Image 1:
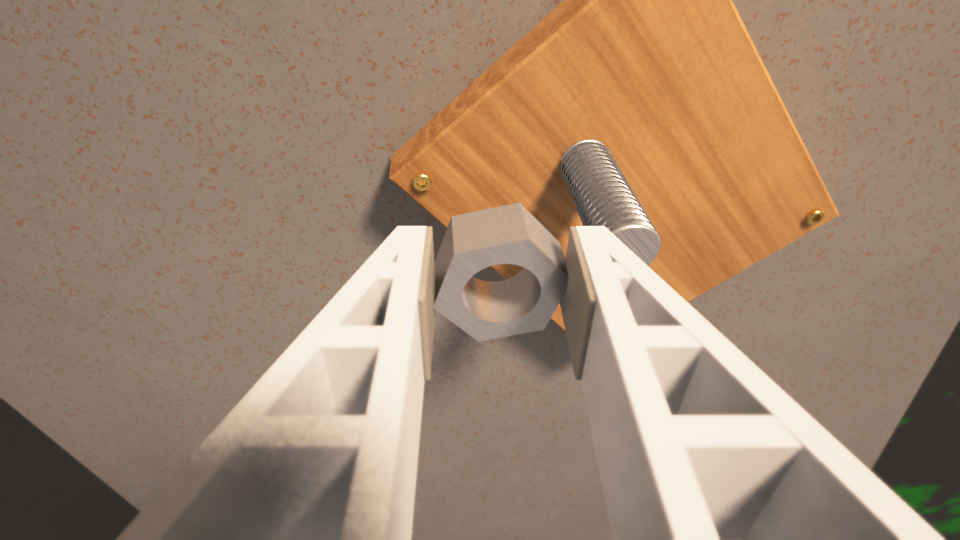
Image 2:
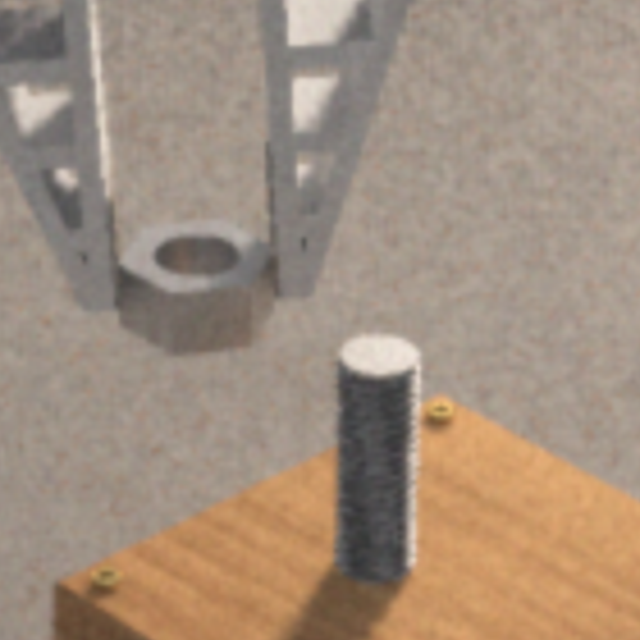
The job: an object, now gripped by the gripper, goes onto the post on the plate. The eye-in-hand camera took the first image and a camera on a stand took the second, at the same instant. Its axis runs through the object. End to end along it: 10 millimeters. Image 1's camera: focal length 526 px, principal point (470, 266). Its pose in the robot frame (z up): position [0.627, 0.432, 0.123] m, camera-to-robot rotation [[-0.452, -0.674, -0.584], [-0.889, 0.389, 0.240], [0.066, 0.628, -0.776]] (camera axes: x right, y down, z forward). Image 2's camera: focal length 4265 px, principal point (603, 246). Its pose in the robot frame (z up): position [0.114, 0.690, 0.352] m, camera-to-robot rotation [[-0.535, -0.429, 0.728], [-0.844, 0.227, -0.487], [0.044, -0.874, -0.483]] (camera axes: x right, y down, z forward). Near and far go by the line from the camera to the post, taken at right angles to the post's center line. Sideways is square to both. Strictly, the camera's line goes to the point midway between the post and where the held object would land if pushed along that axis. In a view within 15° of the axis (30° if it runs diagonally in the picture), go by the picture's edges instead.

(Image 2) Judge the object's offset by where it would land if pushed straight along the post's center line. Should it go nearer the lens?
Yes
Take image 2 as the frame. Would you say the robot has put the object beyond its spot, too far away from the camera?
Yes
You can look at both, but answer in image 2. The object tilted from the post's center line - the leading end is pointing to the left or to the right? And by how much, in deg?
0.0°
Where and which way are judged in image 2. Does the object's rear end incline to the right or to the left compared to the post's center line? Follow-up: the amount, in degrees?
0.0°
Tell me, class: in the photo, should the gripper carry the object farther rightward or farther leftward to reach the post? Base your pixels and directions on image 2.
It should carry it farther rightward.
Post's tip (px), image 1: (629, 251)
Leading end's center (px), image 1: (495, 254)
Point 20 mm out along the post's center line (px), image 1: (668, 330)
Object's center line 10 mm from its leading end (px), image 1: (501, 293)
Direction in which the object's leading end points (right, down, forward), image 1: [-0.07, -0.63, 0.78]
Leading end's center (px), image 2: (197, 319)
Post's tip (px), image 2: (379, 354)
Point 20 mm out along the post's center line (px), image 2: (381, 229)
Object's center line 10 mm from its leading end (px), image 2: (197, 256)
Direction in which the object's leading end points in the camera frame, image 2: [-0.04, 0.87, 0.48]
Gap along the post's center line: 3.9 mm
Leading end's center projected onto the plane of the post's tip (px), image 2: (197, 343)
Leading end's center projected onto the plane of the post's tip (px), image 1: (493, 241)
